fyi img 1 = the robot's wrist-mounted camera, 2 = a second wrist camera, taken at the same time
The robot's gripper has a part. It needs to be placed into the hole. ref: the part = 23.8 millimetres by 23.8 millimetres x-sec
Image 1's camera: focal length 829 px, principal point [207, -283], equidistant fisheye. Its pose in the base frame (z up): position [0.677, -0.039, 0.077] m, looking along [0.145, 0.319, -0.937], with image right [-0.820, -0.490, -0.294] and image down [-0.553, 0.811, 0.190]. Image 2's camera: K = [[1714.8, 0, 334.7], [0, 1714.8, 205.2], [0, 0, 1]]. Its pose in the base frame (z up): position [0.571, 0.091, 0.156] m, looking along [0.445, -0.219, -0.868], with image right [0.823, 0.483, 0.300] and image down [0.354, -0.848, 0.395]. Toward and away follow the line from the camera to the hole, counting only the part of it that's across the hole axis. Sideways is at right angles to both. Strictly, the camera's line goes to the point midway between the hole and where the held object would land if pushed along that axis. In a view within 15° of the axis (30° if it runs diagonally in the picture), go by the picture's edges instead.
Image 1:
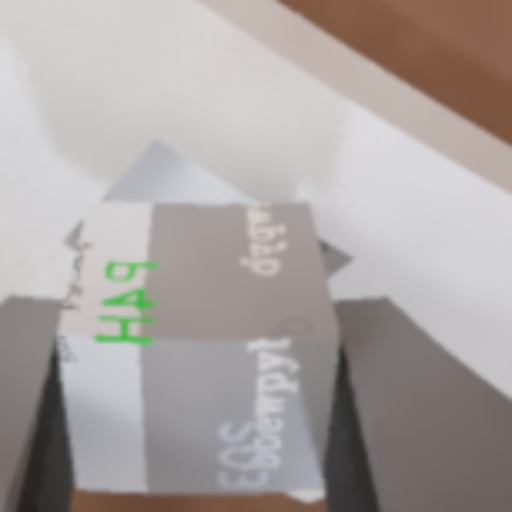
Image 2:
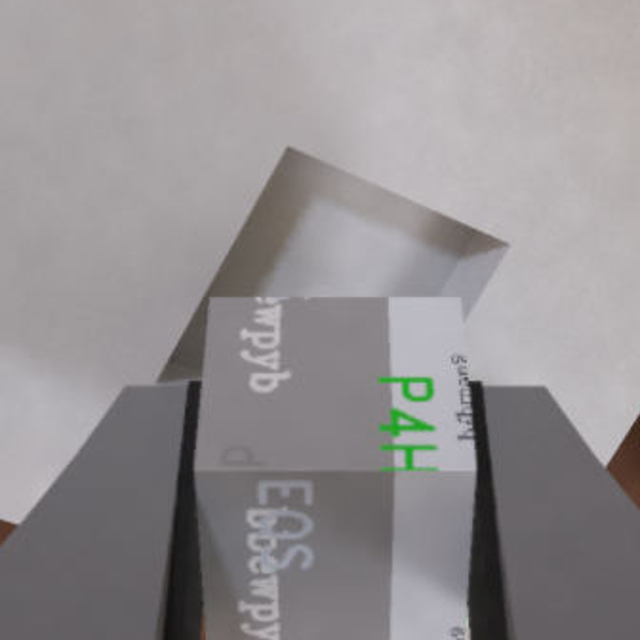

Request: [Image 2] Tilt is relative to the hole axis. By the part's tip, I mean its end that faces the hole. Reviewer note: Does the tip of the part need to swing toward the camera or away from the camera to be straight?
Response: The tip needs to swing 2.8° away from the camera.
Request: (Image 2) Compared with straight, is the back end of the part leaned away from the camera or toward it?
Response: Away from the camera
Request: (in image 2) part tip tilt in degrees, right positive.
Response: 21.0
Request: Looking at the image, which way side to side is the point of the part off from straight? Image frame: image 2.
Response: Right
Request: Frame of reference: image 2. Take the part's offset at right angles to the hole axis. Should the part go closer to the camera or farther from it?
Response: Closer
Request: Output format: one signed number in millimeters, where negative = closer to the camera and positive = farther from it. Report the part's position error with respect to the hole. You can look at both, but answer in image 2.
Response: 2.4
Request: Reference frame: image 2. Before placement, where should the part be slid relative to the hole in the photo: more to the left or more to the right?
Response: It should be slid more to the right.
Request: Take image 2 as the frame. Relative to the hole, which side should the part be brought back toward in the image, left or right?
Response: Right
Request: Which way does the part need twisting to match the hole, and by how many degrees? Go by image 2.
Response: Clockwise, 32.3°
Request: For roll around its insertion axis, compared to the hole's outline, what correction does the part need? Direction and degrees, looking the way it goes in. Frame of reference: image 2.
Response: Clockwise 32.3°
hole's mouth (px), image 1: [198, 255]
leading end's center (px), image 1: [198, 284]
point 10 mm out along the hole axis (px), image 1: [171, 312]
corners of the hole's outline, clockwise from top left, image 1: [156, 138], [355, 258], [232, 345], [61, 242]
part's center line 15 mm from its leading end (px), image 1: [198, 371]
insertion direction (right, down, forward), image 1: [0.29, -0.19, 0.94]
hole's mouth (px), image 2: [336, 312]
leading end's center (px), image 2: [335, 389]
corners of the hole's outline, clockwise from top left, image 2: [287, 145], [511, 244], [380, 462], [155, 383]
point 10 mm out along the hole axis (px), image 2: [367, 358]
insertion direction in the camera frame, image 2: [-0.30, -0.39, 0.87]
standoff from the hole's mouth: 0.80 cm
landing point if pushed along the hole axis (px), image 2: [311, 351]
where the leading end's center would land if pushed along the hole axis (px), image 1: [219, 238]
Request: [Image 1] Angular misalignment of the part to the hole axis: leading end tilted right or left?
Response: left
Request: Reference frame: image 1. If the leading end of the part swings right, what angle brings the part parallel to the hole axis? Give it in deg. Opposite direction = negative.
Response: +13.5
